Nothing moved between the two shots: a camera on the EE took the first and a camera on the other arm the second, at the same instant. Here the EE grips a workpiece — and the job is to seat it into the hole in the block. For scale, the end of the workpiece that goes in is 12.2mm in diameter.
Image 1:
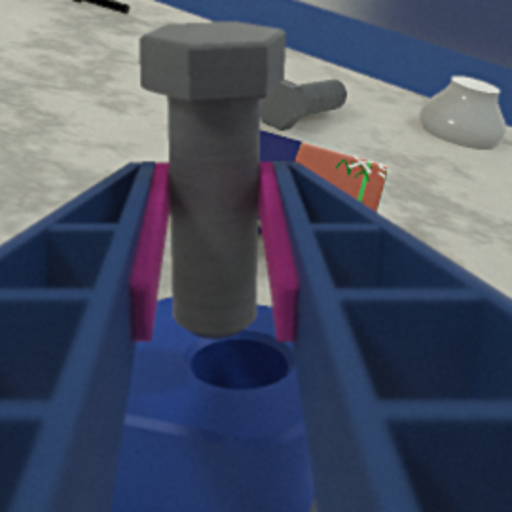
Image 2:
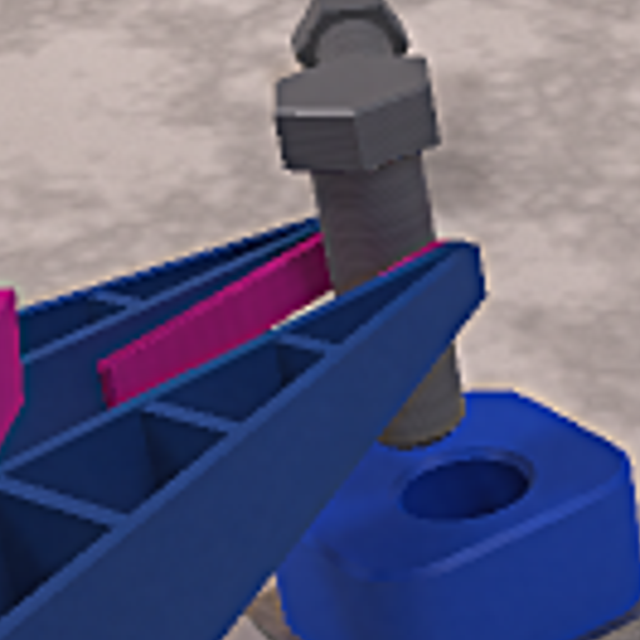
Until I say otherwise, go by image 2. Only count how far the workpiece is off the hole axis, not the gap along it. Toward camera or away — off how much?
0.8 mm away from the camera.
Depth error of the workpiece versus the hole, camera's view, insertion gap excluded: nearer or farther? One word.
farther
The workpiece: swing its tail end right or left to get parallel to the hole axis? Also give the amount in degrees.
right, 1°
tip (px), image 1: (214, 324)
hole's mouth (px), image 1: (239, 357)
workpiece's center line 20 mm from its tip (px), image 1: (214, 195)
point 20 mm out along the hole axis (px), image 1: (240, 235)
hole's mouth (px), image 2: (462, 482)
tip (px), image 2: (415, 431)
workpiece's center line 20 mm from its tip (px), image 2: (386, 272)
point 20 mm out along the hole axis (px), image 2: (437, 326)
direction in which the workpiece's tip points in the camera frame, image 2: [0.15, 0.88, 0.44]
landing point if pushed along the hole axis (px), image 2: (424, 485)
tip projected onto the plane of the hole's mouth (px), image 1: (214, 366)
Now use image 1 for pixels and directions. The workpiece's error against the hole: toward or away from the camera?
Toward
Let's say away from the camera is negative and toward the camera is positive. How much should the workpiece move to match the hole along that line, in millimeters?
-2.5 mm
